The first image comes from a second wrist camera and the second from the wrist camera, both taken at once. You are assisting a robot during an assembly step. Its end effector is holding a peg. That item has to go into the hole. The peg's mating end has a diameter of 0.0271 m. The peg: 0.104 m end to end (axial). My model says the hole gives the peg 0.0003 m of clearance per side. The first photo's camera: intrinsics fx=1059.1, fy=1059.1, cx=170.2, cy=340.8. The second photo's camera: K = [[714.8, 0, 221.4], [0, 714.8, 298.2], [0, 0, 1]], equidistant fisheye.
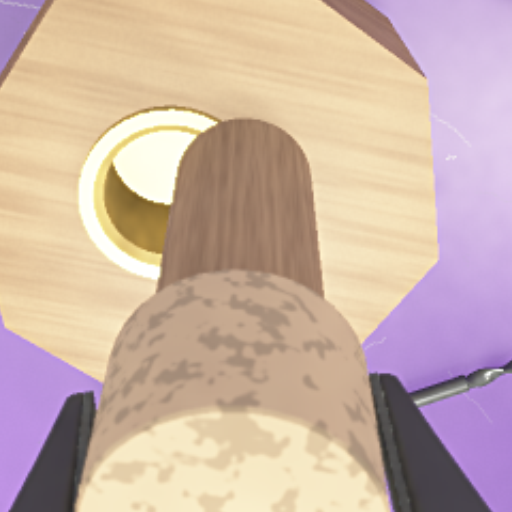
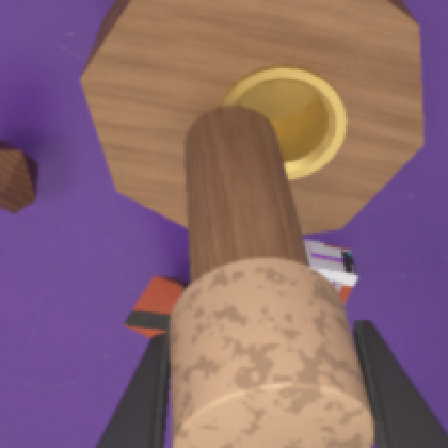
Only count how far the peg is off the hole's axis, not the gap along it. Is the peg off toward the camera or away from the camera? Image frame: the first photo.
toward the camera

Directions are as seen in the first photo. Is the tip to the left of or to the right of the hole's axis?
Right

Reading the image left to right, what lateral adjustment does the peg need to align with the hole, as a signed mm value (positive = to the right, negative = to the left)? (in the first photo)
-14.9 mm

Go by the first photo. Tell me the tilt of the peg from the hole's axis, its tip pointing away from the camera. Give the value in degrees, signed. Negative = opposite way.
0

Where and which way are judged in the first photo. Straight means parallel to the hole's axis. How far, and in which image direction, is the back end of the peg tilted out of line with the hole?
3° to the left

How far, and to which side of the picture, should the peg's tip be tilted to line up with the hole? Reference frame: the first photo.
3° to the left
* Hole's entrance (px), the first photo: (169, 198)
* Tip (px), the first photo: (243, 183)
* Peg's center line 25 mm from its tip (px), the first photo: (241, 238)
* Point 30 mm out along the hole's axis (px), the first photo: (167, 265)
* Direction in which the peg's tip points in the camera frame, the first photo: [0.07, -0.52, 0.85]
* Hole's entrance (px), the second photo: (282, 126)
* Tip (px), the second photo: (231, 146)
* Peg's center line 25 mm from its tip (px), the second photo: (238, 195)
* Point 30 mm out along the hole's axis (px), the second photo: (290, 184)
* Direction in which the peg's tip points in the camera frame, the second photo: [-0.07, -0.68, 0.73]
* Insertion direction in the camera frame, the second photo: [-0.01, -0.69, 0.73]
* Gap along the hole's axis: 3.3 mm
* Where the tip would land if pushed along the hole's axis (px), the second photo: (231, 140)
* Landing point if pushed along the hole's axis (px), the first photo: (242, 177)
